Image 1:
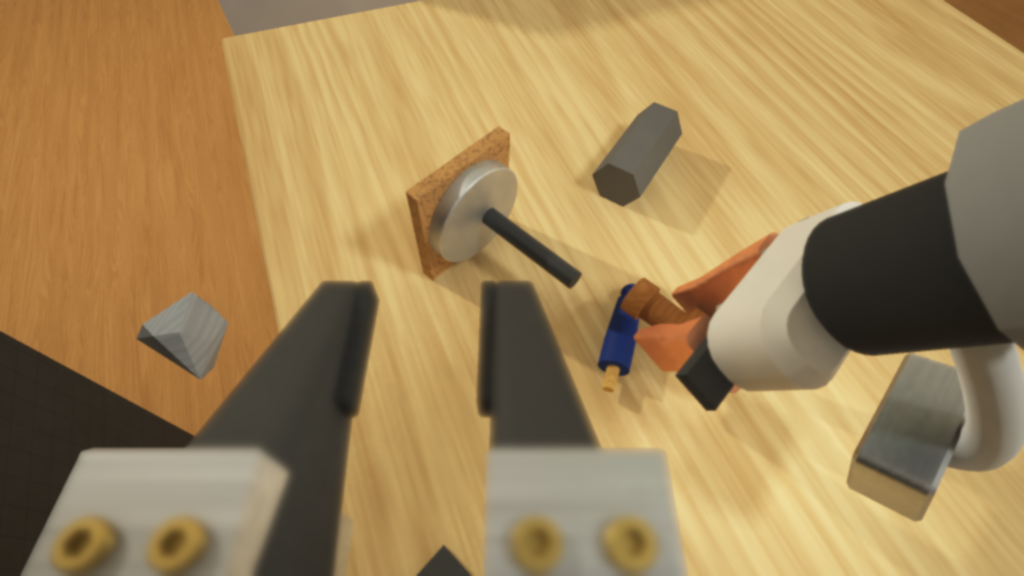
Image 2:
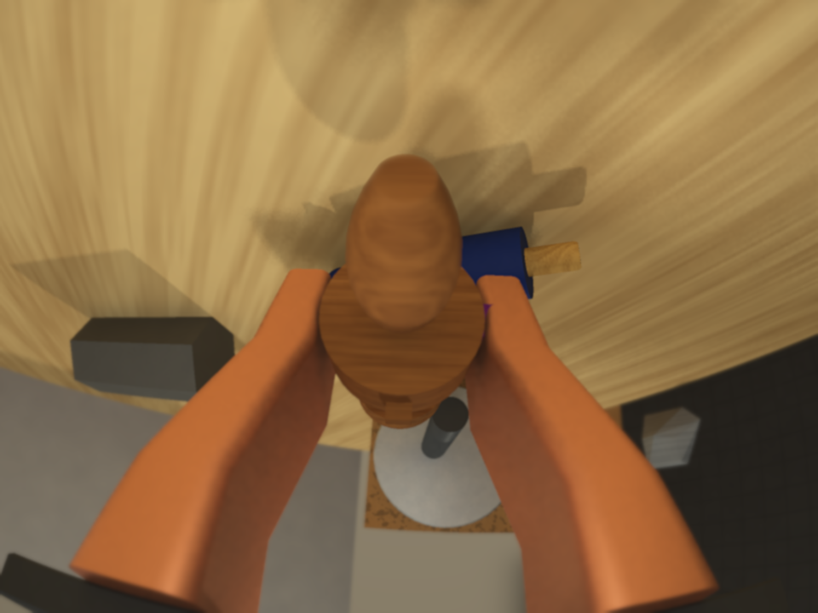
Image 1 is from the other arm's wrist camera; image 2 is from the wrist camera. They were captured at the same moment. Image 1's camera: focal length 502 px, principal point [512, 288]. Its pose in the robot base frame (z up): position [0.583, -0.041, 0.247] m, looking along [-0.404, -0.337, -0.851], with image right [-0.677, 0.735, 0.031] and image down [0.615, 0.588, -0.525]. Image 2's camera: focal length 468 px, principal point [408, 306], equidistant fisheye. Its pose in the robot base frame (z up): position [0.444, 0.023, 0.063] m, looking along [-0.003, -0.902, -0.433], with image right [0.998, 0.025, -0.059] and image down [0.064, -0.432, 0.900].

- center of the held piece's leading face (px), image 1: [632, 292]
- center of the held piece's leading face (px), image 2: [400, 386]
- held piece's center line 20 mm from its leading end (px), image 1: [665, 317]
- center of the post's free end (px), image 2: [450, 414]
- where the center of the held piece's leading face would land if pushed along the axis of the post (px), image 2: [399, 411]
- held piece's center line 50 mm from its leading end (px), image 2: [403, 279]
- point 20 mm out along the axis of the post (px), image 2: [459, 396]
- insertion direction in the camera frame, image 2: [-0.02, 0.43, 0.90]
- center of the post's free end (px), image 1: [575, 280]
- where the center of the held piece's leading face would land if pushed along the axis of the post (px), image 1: [592, 264]
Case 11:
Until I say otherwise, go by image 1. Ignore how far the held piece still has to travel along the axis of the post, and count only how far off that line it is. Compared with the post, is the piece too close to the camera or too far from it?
Too far
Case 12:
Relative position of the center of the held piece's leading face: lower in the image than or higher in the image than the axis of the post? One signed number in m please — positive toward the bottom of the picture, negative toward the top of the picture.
-0.012
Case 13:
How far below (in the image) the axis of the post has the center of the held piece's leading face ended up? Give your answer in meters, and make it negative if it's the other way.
-0.012
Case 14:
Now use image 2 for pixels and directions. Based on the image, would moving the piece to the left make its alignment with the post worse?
Yes
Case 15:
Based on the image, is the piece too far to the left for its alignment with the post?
Yes
